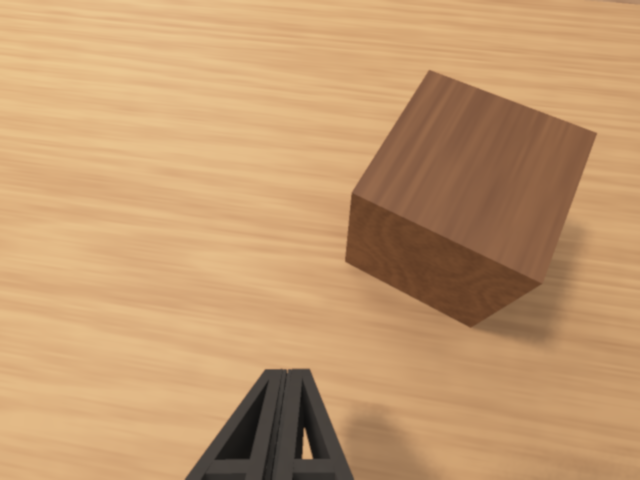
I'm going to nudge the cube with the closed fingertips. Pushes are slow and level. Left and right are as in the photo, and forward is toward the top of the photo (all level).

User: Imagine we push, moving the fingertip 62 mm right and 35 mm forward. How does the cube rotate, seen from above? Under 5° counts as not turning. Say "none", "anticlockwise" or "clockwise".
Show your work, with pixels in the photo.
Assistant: The push goes from (288, 392) to (515, 256).
In the photo, it goes mostly right.
The center of mass is at (451, 207). Projected to the push's height, it's at (469, 175).
The push's line passes below the center of mass.
Pushing right, below the center of mass, turns it counterclockwise.
Answer: anticlockwise

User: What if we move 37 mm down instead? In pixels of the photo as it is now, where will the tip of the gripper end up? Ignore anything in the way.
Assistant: (299, 398)

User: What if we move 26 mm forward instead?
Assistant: (291, 291)

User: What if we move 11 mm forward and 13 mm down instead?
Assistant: (294, 352)

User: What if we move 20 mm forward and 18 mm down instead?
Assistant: (296, 326)

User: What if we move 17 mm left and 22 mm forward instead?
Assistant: (229, 306)
